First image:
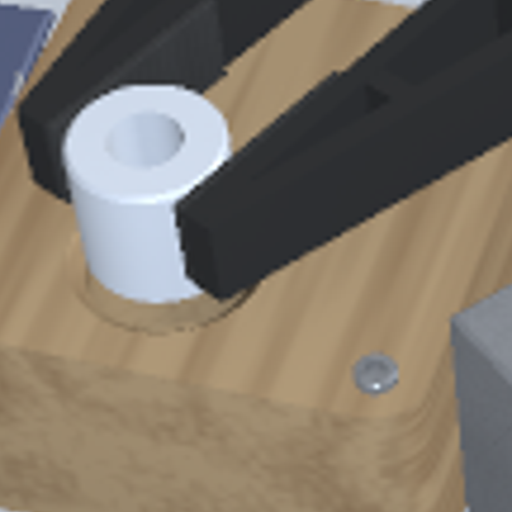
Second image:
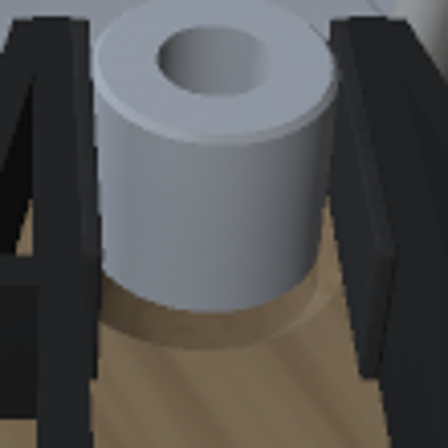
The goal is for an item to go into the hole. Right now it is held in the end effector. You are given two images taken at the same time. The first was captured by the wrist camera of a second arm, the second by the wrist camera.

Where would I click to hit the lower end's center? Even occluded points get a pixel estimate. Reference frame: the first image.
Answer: (164, 242)

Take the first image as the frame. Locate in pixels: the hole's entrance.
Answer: (168, 255)

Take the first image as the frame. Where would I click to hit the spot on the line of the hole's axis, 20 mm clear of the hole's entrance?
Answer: (142, 123)

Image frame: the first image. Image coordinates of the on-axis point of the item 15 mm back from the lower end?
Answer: (145, 143)

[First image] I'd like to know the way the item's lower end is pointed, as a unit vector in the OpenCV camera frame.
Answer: [-0.01, 0.59, 0.80]

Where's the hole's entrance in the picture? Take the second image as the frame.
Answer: (194, 244)

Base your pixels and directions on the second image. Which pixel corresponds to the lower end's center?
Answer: (203, 230)

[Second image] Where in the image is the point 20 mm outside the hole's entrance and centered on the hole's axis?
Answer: (211, 24)

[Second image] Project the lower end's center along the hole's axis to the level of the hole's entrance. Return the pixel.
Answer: (201, 247)

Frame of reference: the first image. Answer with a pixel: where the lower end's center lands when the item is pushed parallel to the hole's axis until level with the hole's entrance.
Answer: (166, 252)

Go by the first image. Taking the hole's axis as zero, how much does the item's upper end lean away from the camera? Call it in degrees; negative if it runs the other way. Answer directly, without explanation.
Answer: 0

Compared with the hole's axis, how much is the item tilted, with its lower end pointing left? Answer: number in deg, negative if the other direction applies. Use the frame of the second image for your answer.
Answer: 0
